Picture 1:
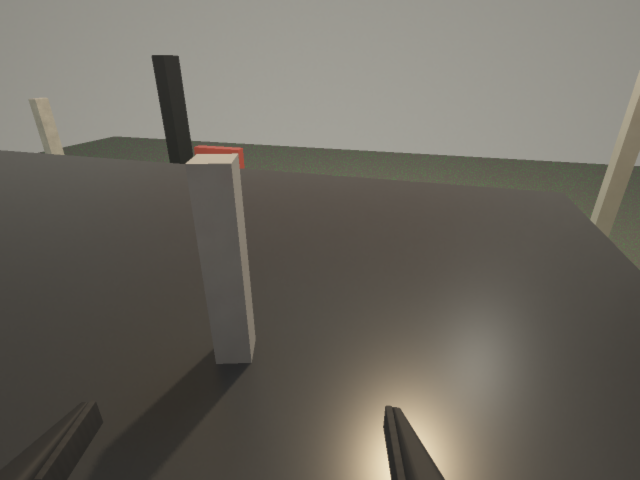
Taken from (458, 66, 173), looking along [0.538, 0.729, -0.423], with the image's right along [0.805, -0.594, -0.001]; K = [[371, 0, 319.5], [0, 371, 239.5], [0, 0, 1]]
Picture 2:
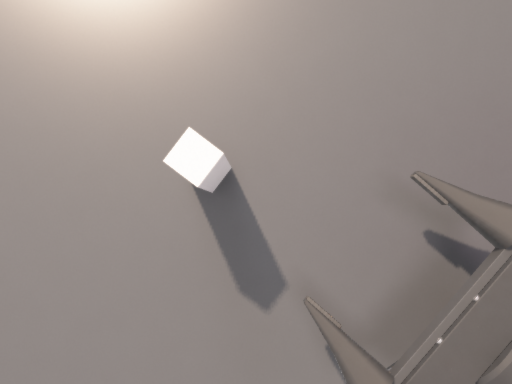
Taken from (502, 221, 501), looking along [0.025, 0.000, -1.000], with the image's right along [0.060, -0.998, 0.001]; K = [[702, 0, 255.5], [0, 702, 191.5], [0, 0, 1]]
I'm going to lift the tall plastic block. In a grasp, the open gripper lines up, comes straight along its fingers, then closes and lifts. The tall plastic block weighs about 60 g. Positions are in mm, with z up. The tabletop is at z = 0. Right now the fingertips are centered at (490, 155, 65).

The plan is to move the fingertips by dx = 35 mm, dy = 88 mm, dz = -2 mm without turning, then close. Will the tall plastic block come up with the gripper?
No.
